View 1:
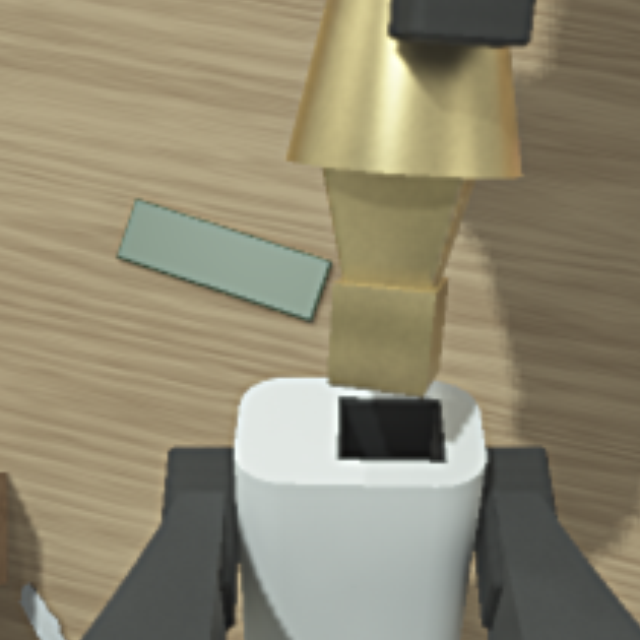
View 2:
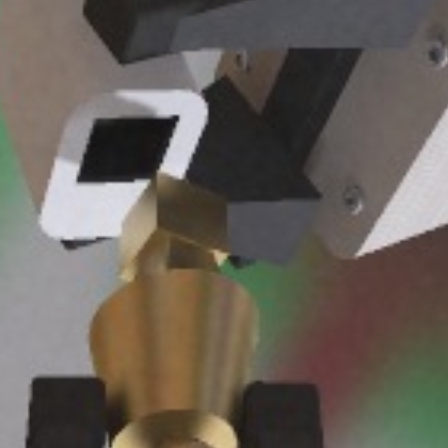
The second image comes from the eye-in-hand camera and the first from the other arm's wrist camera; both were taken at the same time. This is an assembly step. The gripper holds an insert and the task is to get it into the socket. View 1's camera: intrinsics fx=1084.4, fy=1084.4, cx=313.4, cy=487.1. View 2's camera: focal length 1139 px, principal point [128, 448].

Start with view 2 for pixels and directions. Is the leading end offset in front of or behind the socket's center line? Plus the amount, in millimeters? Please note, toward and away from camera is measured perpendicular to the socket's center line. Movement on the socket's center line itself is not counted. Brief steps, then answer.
View 2: leading end at [173, 208], socket at [126, 150]
View 1: leading end at [384, 380], socket at [390, 428]
Let g be the gap along the axis, d the offset away from view 2's camera, and s the offset to the right in view 2
s ≈ 3.2 mm
In view 2 it looks 10.3 mm out along the axis: 0.77 g + 0.64 d - 0.01 s = 10.3
In view 1 it looks 5.6 mm out along the axis: 0.8 g - 0.34 d - 0.49 s = 5.6
Solving: g = 10.5 mm, d = 3.5 mm
=> Behind, 3.5 mm
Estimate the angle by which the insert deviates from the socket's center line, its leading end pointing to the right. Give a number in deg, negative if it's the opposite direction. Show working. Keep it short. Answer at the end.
Leading end at [173, 208]
30 mm back along its center line: [173, 365]
If it were straight, that would be at [241, 373]
The difference has a component of 59.9 px to the left
At about 7.39 px/mm, that's 59.9 / 7.39 = 8.1 mm
Its tail end leans asin(8.1 / 30) = 16° that way, so its leading end points to the right
=> 16
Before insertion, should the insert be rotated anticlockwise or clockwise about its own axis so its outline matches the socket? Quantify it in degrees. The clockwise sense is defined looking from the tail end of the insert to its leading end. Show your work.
Across its leading end, its midline runs from [140, 195] to [205, 221]
Matched to the socket, that would run from [137, 200] to [208, 215]
So it's rolled about 13° clockwise
=> Anticlockwise, 13 degrees
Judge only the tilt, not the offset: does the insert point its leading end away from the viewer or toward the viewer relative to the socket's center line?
Away
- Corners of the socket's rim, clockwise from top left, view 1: [343, 399], [435, 401], [441, 459], [342, 457]
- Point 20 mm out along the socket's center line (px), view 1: [399, 291]
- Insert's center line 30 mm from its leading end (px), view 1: [406, 114]
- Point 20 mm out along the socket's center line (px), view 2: [168, 253]
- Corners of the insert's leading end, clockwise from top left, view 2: [158, 169], [223, 197], [187, 243], [123, 219]
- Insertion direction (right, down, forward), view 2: [-0.30, -0.85, 0.44]
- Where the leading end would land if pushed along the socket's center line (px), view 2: [151, 156]
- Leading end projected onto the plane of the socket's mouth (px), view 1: [380, 450]
